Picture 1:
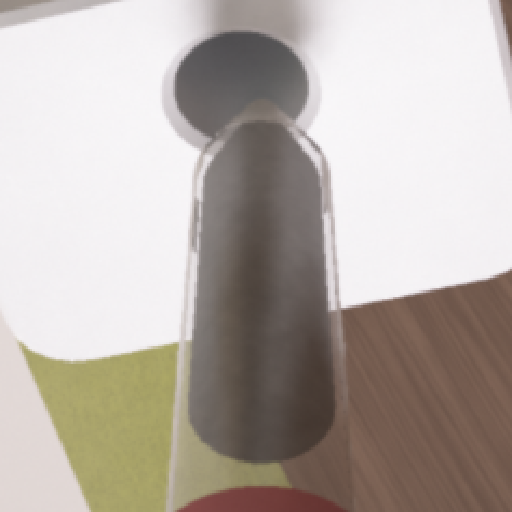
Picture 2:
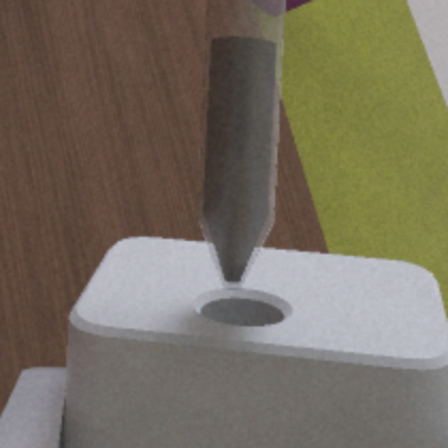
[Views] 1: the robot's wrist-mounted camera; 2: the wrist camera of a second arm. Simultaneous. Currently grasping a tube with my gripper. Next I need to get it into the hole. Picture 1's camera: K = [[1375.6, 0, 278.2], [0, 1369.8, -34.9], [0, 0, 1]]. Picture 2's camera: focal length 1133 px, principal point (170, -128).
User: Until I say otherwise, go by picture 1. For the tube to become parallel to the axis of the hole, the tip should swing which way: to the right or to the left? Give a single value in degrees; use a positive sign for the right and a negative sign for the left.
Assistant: -1

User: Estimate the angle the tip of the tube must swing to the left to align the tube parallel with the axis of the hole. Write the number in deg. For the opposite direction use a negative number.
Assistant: +1

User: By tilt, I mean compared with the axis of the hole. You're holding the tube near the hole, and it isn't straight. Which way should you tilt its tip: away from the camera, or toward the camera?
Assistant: toward

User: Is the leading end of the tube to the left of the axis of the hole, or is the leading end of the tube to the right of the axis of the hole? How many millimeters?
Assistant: right, 1.5 mm

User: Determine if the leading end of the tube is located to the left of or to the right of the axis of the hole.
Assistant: right

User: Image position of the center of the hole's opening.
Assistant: (241, 95)

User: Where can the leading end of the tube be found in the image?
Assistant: (262, 112)

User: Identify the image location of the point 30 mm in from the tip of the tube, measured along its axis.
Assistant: (261, 420)

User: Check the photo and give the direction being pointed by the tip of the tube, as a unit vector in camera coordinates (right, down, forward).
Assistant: [-0.01, -0.44, 0.90]

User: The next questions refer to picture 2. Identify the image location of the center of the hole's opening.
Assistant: (242, 306)

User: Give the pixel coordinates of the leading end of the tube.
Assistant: (232, 286)

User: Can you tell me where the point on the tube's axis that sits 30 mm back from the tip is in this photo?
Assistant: (244, 36)

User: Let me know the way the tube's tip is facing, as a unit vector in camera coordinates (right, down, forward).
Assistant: [-0.04, 1.00, 0.04]

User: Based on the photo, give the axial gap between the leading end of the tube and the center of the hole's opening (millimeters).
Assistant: 2.1 mm

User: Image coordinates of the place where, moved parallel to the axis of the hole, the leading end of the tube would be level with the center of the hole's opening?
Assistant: (231, 303)

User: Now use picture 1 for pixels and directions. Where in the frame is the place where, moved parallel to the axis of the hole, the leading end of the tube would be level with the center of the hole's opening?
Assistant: (261, 96)

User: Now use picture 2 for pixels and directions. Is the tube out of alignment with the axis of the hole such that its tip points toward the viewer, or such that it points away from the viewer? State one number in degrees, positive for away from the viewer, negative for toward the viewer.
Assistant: +2

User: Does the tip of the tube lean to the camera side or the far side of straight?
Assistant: It leans to the far side, by 2°.
